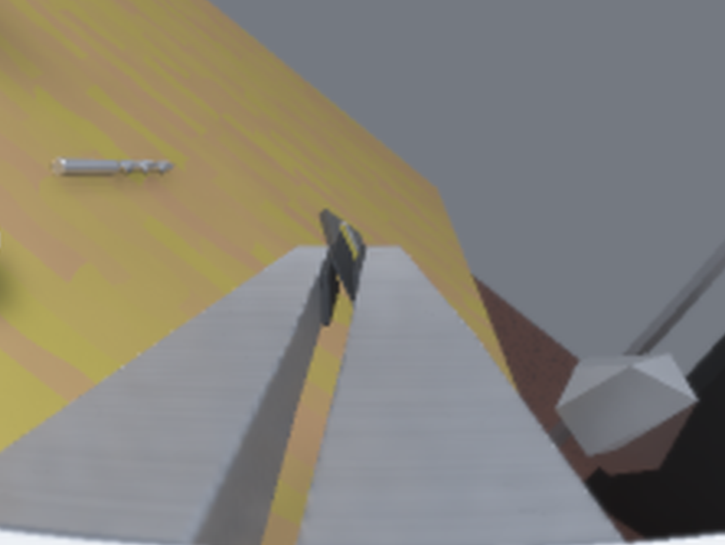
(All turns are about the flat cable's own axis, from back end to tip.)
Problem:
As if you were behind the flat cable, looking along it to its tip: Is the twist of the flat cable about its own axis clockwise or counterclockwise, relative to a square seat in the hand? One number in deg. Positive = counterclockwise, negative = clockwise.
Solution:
23

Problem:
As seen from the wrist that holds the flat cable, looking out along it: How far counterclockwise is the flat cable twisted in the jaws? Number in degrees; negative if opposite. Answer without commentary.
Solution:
23

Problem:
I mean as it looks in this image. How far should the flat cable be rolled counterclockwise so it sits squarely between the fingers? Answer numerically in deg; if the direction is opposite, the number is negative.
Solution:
-23

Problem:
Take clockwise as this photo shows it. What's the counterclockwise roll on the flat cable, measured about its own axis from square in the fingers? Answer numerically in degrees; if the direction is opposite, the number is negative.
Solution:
23
